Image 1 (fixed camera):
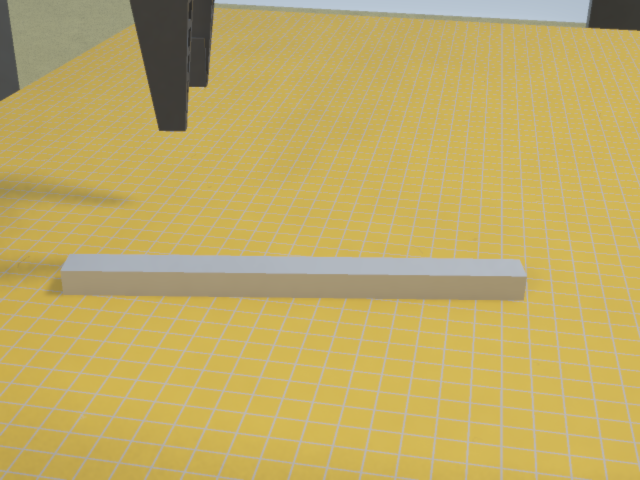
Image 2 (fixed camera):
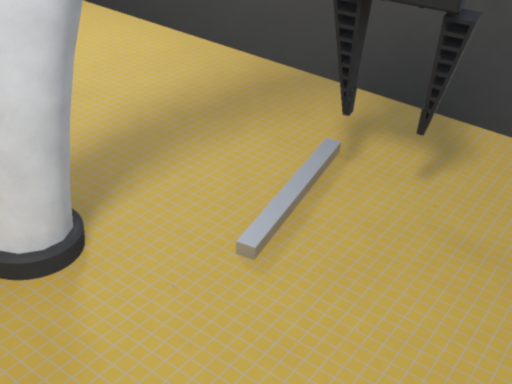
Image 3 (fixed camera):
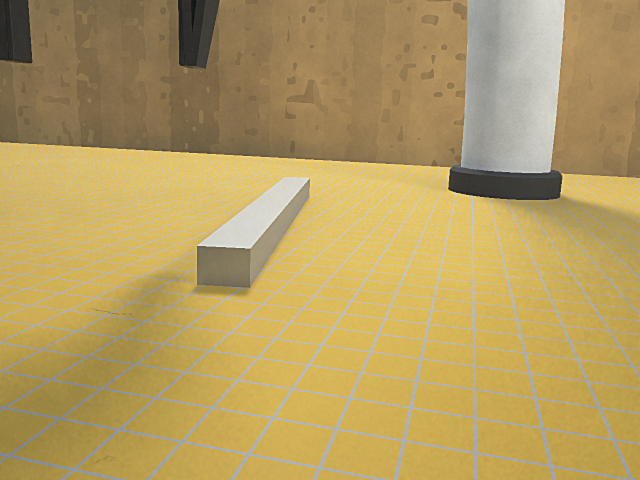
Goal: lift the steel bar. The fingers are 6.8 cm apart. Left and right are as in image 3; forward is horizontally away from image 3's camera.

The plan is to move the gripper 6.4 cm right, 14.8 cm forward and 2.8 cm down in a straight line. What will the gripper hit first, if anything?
Nothing
